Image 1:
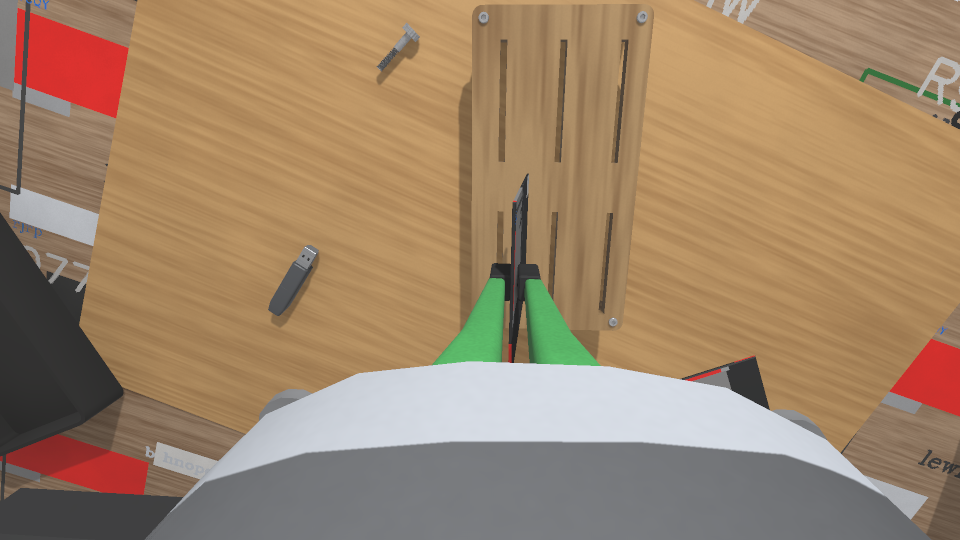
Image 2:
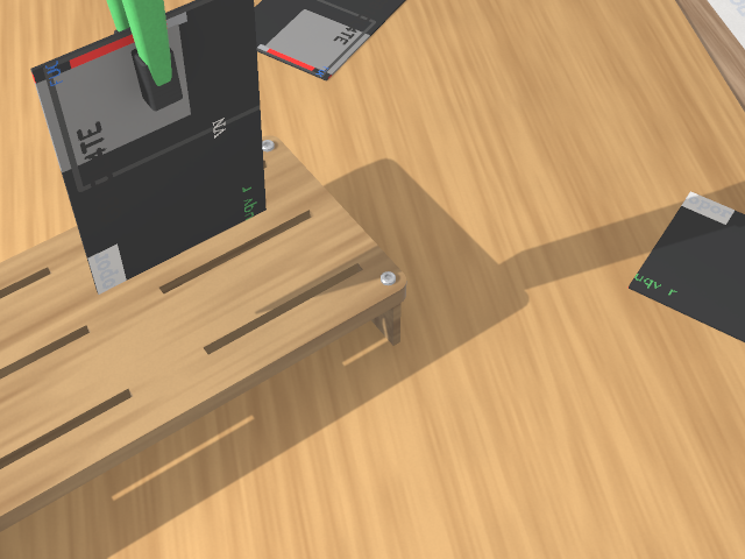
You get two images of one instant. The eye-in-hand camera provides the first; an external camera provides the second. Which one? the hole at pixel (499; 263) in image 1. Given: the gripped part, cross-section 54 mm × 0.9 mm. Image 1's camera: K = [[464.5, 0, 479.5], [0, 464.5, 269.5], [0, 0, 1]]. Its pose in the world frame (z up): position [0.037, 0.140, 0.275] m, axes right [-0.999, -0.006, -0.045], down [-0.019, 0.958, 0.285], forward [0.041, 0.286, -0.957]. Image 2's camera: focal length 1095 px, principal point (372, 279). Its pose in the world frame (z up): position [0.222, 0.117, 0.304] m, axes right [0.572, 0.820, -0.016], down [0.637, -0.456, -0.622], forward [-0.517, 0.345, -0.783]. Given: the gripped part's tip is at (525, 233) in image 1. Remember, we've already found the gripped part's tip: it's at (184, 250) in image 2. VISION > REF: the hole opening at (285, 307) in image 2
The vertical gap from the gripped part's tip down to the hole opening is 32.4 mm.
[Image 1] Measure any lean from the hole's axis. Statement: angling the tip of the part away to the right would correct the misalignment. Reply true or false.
false
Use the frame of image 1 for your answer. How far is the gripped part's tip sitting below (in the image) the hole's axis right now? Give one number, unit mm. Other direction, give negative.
-23.4
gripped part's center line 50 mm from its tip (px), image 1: (519, 263)
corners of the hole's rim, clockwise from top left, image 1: (497, 211), (503, 211), (501, 312), (495, 312)
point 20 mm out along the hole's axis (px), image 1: (499, 274)
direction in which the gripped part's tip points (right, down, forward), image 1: [0.14, -0.29, 0.95]
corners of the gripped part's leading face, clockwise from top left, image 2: (101, 290), (260, 210), (262, 212), (103, 292)
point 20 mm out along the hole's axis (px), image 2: (279, 266)
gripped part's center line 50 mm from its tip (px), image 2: (164, 132)
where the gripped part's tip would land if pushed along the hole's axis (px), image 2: (200, 318)
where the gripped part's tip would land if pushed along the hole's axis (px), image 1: (522, 220)
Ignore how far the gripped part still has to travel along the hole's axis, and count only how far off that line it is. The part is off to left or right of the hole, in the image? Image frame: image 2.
Left
